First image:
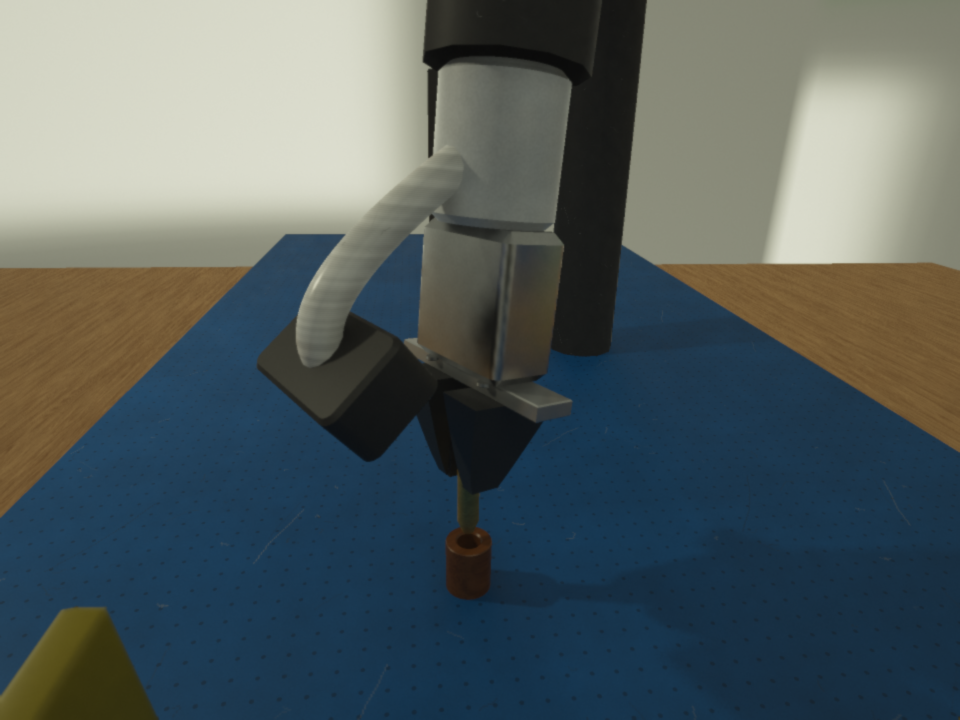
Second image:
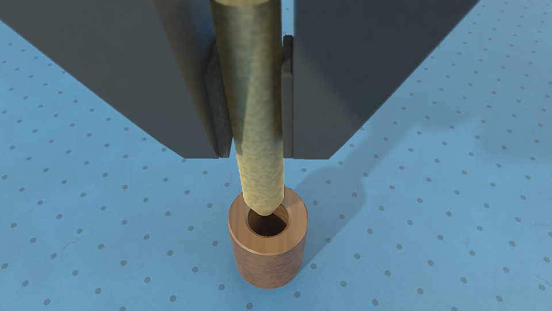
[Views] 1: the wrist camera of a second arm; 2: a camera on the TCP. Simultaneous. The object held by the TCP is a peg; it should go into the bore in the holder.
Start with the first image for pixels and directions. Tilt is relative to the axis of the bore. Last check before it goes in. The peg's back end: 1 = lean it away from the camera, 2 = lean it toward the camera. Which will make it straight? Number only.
2
